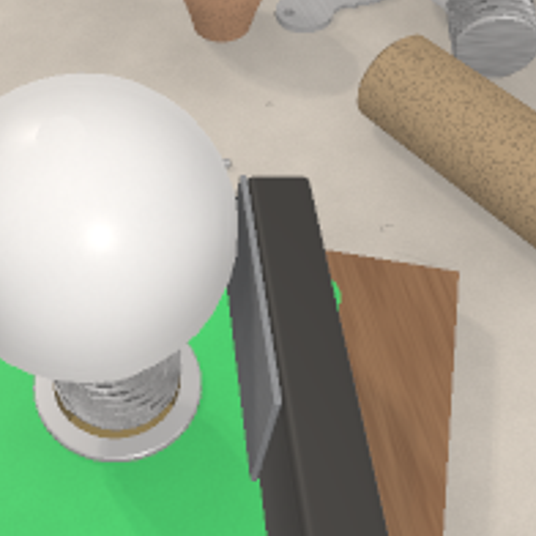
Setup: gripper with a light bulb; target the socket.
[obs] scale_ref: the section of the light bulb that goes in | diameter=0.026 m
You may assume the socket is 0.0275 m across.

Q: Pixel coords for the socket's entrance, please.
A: (116, 379)
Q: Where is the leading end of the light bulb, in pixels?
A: (117, 371)
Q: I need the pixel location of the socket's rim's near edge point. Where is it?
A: (124, 437)
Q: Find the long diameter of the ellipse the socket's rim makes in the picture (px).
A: 127 px
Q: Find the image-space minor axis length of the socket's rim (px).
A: 111 px
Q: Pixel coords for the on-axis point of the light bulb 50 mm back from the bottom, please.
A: (87, 244)
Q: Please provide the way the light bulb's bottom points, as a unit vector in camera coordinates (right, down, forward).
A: [0.14, 0.54, 0.83]
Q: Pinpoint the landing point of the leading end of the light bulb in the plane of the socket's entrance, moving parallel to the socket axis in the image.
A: (122, 403)
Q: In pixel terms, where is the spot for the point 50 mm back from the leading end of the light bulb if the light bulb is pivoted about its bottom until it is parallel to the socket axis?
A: (94, 210)
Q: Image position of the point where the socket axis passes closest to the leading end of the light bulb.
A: (111, 347)
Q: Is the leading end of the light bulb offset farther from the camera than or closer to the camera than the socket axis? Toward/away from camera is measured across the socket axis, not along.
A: closer
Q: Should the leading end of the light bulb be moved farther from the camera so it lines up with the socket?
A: yes
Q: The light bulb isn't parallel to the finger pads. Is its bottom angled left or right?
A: right
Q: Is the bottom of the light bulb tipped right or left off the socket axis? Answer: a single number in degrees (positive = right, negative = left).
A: 2
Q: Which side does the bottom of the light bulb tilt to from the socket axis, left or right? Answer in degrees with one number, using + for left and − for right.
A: -2
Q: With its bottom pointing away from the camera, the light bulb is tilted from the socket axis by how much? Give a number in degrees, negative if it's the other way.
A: 7
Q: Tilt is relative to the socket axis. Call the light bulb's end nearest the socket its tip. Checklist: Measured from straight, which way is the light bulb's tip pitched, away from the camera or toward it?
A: The tip is pitched 7° away from the camera.
